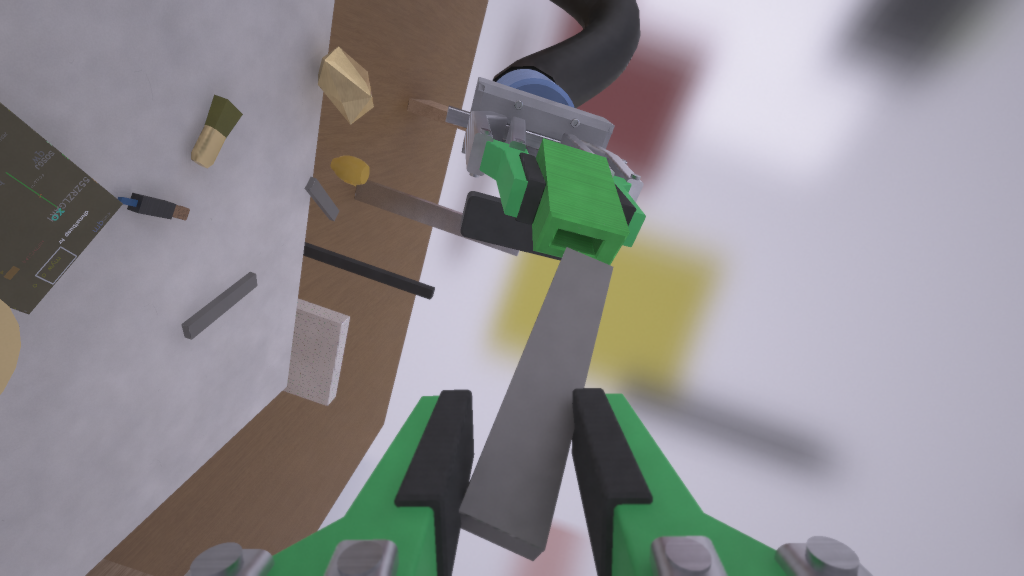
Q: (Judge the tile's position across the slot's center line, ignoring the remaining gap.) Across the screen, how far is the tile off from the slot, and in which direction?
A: 1.7 mm to the right

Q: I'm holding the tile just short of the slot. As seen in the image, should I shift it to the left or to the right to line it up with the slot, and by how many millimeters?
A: To the left, 1.7 mm

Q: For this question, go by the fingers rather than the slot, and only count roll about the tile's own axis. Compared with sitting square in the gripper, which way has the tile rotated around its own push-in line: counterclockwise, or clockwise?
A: It has rotated clockwise, by 17 degrees.

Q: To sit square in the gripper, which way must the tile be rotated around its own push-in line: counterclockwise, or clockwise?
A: It must be rotated counterclockwise, by 17 degrees.

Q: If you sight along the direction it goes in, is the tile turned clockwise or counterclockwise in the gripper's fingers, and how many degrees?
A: Clockwise, 17 degrees

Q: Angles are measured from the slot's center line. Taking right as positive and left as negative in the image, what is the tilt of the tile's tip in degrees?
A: 16°

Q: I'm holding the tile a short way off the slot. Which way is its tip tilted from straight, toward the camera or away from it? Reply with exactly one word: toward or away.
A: away

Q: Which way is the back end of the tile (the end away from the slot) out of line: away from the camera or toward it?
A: Toward it
